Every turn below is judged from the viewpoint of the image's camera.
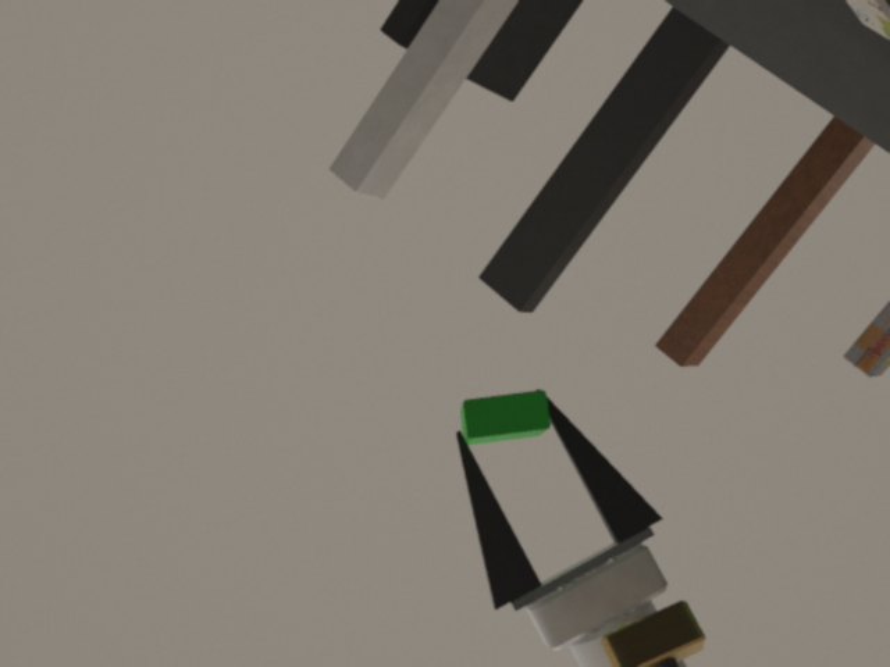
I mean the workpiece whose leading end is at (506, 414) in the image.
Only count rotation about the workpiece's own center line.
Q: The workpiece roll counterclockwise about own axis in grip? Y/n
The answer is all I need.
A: No
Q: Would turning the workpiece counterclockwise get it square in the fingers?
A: Yes
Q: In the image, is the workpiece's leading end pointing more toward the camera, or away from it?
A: Toward
